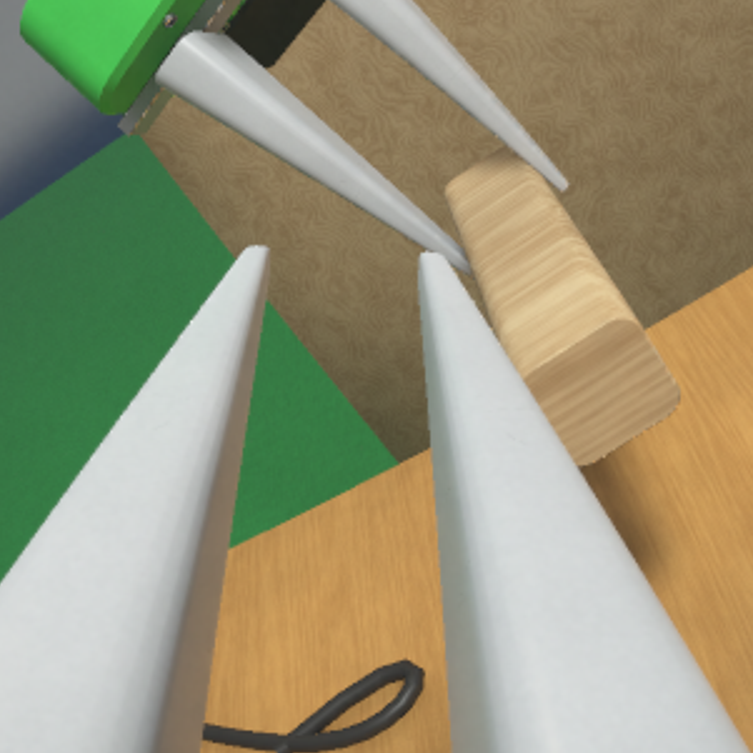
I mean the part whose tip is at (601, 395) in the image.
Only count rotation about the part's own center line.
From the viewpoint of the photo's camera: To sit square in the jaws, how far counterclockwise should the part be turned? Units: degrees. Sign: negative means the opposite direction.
17
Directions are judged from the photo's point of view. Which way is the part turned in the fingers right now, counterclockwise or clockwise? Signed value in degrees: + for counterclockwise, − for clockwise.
-17
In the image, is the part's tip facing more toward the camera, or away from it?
Toward
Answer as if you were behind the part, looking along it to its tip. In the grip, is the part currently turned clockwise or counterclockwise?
Counterclockwise
